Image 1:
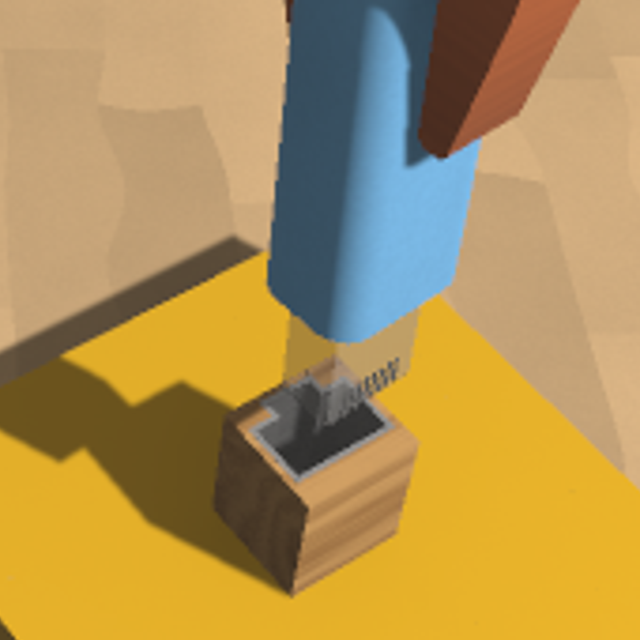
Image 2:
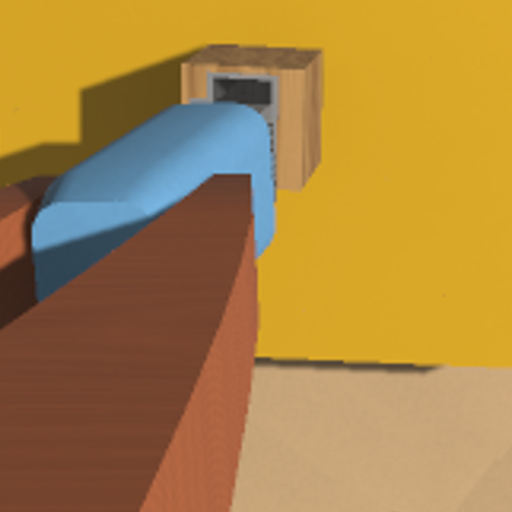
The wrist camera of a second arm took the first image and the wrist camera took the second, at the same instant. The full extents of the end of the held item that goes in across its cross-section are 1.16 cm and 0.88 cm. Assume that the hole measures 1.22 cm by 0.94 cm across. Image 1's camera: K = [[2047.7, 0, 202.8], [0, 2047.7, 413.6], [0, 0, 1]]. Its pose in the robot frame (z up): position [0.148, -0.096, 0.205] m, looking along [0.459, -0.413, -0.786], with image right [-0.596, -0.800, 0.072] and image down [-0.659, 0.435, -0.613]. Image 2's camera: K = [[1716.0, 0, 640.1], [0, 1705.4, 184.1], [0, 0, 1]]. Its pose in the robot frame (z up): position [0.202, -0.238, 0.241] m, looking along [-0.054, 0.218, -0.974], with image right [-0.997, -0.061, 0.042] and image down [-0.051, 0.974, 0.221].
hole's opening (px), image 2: (242, 127)
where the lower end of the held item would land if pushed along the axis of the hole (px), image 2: (262, 134)
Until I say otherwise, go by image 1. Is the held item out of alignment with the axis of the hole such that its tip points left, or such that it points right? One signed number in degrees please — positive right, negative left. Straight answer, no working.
2
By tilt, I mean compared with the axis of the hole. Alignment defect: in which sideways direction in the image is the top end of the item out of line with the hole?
Left
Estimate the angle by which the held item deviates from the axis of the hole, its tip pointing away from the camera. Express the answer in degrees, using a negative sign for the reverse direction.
-2
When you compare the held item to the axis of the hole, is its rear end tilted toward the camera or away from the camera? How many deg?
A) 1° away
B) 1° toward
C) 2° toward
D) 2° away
D
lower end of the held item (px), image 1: (345, 381)
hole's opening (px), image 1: (321, 428)
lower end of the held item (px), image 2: (246, 152)
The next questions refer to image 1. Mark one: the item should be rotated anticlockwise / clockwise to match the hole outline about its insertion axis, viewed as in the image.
clockwise
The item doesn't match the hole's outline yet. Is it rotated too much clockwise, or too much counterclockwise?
It's rotated too much counterclockwise.
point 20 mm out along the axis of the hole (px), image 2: (208, 161)
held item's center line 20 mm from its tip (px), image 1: (365, 242)
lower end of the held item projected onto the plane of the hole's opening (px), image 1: (331, 446)
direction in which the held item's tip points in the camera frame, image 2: [0.00, -0.22, 0.98]
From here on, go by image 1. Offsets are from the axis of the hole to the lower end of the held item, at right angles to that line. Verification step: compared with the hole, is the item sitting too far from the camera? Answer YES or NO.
NO
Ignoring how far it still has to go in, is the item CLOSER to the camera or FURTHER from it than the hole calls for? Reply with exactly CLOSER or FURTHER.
CLOSER
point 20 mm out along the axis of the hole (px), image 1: (345, 305)
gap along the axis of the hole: 11 mm
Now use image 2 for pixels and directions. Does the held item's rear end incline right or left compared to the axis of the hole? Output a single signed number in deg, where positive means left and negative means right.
3
